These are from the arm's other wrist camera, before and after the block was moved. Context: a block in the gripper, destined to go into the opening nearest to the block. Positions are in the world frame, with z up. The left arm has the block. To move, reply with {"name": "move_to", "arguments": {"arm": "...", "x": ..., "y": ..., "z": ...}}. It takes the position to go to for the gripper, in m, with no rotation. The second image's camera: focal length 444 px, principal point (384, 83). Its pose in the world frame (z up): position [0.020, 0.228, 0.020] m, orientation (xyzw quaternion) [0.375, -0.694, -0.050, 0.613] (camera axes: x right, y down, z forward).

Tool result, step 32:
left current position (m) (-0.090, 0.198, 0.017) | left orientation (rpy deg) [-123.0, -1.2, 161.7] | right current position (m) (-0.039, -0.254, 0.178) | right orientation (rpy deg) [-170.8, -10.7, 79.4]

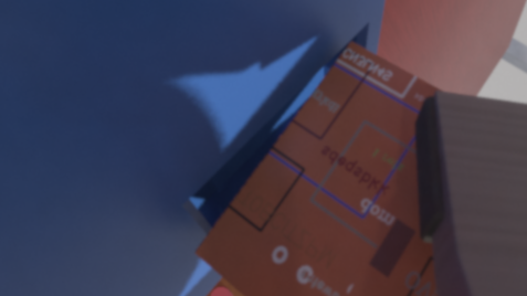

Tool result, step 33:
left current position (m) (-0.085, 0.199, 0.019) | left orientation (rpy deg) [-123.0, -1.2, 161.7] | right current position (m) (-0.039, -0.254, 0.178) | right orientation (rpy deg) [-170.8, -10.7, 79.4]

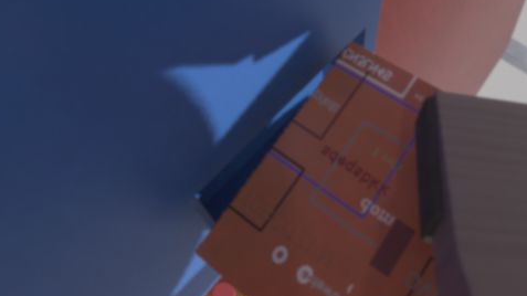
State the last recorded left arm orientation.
[-123.0, -1.2, 161.7]
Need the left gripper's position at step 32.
(-0.090, 0.198, 0.017)
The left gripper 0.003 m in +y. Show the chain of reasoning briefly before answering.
Now at (-0.085, 0.199, 0.019)
Move by (0.000, 0.003, 0.000)
x: -0.085 + 0.000 = -0.085
y: 0.199 + 0.003 = 0.202
z: 0.019 + 0.000 = 0.019
=> {"name": "move_to", "arguments": {"arm": "left", "x": -0.085, "y": 0.202, "z": 0.019}}
